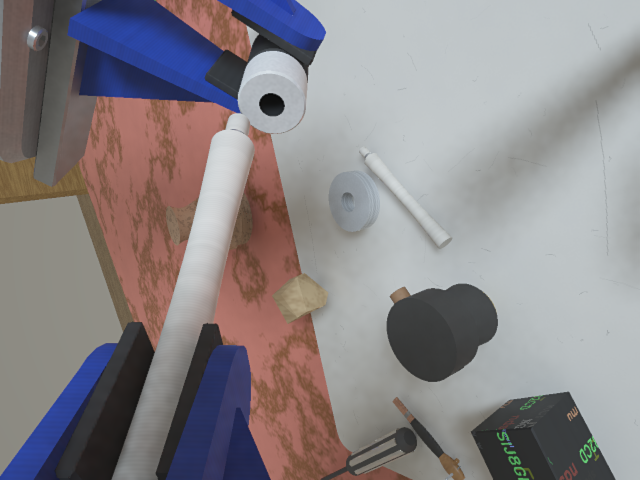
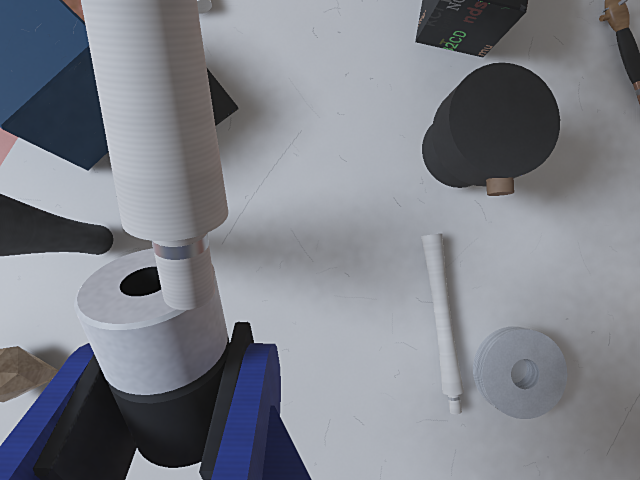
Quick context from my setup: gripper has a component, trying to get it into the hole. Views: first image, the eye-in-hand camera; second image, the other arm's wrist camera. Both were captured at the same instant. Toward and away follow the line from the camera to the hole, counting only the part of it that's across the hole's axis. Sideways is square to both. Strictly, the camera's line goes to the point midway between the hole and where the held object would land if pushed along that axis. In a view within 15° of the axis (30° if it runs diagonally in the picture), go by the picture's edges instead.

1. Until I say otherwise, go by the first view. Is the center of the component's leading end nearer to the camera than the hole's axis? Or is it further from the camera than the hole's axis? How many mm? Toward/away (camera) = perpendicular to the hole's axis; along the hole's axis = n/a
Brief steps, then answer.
The first view: tip at (239, 122), hole at (271, 105)
The second view: tip at (189, 295), hole at (146, 280)
Let g be the gap along the axis, d the offset away from the first view's camera, and s the offset to the right in the first view
s ≈ -5.7 mm
In the first view it looks 4.8 mm out along the axis: 0.49 g + 0.87 d + 0.05 s = 4.8
In the second view it looks -2.5 mm out along the axis: 0.84 g - 0.15 d + 0.52 s = -2.5
Solving: g = 1.5 mm, d = 5.0 mm
So: 5.0 mm further

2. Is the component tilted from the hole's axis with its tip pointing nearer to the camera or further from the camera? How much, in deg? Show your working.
Tip at (239, 122)
50 mm back along its center line: (184, 341)
If it were straight, that would be at (185, 329)
The difference has a component of 13.1 px further from the camera
At about 3.81 px/mm, that's 13.1 / 3.81 = 3.4 mm
Its back end leans asin(3.4 / 50) = 4° that way, so its tip points nearer to the camera
So: 4° nearer
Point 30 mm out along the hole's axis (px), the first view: (255, 201)
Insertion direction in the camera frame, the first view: [0.01, -0.74, 0.68]
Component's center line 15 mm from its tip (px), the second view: (163, 137)
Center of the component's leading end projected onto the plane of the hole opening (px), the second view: (193, 307)
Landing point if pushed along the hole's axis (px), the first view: (240, 118)
